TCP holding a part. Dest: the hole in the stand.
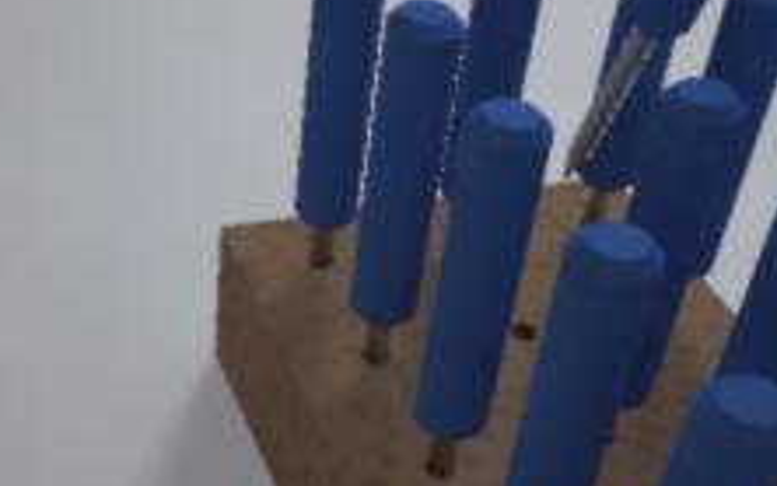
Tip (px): (563, 179)
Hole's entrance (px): (524, 331)
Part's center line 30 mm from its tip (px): (644, 34)
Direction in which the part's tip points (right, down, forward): [-0.30, 0.65, 0.70]
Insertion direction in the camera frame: [-0.07, 0.71, 0.70]
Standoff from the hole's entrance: 27 mm
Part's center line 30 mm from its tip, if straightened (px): (602, 23)
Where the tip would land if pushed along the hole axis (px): (534, 297)
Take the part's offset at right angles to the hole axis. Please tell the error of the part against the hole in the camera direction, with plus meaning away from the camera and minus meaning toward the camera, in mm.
+11 mm
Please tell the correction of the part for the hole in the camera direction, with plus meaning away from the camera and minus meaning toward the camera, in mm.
-11 mm
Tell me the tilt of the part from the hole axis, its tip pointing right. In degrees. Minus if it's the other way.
-14
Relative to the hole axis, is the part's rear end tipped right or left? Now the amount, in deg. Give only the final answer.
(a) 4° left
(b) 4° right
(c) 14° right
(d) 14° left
c
